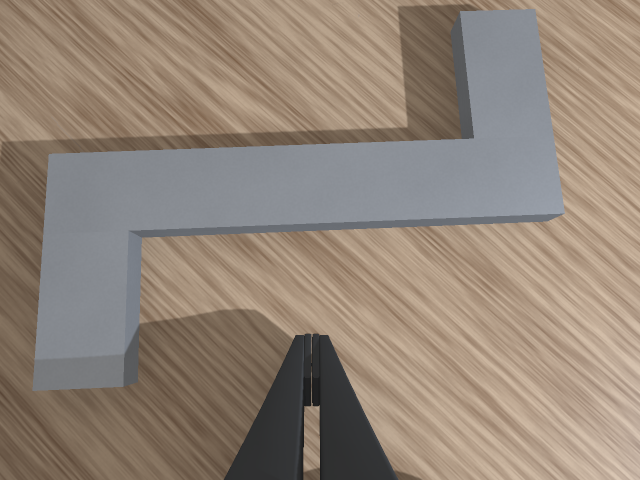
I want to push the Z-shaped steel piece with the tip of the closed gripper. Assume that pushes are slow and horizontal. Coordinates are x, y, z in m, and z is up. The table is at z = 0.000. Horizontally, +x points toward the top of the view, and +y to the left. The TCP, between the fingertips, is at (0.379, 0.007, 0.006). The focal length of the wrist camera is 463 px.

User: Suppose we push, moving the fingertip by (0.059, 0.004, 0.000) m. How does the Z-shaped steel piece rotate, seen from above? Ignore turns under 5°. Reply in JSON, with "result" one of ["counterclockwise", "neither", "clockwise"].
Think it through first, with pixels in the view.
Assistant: The push goes from (312, 348) to (301, 162).
In the view, it goes mostly up.
The center of mass is at (305, 188).
The push's line passes through the center of mass.
Pushing up, through the center of mass, slides it with almost no turn.
Answer: {"result": "neither"}
